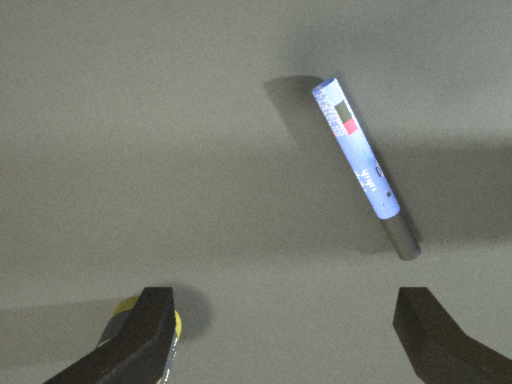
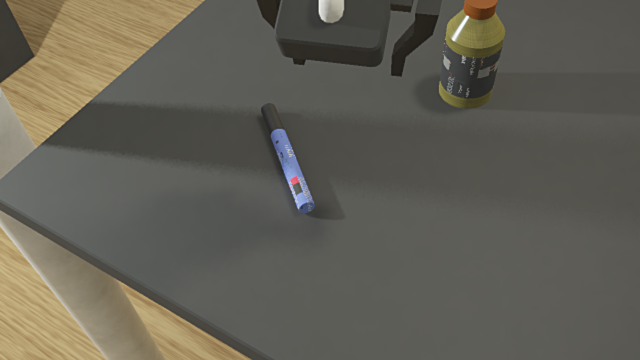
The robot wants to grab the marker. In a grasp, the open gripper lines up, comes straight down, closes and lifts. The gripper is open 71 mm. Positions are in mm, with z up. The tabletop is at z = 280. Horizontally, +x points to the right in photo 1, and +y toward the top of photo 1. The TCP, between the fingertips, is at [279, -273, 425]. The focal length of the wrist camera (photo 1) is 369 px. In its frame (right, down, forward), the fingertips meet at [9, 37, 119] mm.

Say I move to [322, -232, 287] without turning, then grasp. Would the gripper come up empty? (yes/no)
no

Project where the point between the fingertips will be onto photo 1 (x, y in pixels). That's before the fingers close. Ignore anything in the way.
[340, 100]

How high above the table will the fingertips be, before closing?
7 mm
